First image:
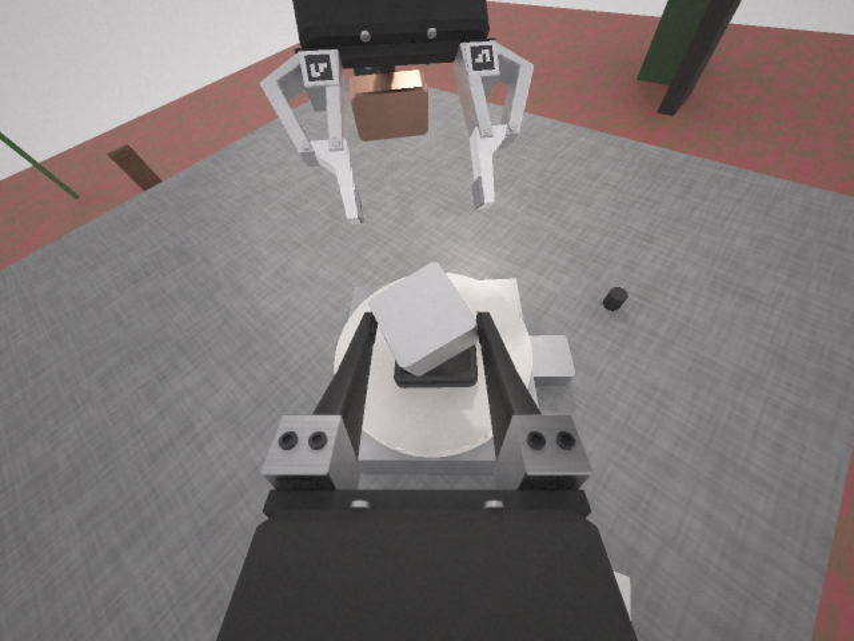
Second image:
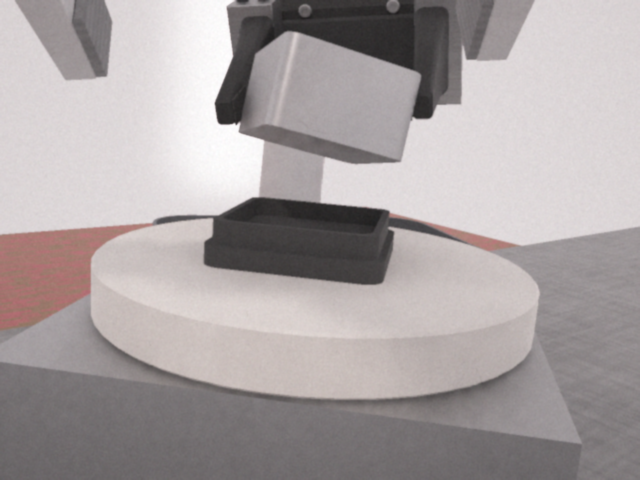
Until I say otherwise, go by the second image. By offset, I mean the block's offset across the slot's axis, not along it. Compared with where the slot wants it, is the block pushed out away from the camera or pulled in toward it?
Pushed out

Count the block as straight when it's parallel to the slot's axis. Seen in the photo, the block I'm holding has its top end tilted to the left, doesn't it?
No

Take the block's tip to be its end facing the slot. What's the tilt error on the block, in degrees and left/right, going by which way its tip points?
9° left

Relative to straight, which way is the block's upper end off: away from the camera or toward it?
Its upper end is off away from the camera.

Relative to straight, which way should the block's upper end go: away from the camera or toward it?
Its upper end should go toward the camera.
